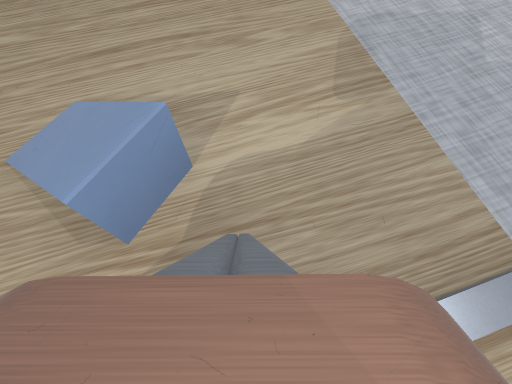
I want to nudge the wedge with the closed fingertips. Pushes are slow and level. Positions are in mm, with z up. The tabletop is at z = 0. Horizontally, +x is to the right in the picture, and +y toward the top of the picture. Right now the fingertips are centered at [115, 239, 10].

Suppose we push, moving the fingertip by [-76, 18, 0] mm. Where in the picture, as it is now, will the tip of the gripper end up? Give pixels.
[84, 204]

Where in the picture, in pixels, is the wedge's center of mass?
[102, 159]

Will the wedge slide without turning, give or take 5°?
No

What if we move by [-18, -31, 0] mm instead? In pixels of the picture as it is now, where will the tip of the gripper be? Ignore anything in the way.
[191, 316]

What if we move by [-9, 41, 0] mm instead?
[223, 163]
